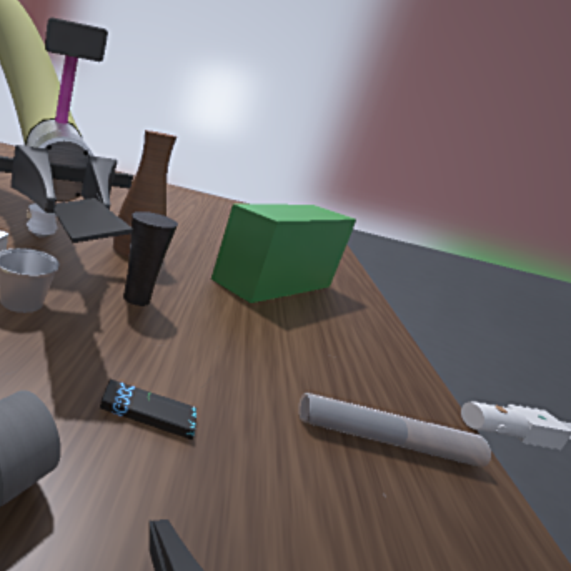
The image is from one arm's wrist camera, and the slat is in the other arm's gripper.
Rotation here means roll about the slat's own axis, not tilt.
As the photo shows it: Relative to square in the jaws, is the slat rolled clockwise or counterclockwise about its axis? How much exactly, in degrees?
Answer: 15° counterclockwise
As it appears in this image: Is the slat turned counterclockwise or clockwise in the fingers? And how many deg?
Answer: 15° counterclockwise
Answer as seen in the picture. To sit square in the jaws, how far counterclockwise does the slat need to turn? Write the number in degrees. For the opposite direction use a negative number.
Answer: -15
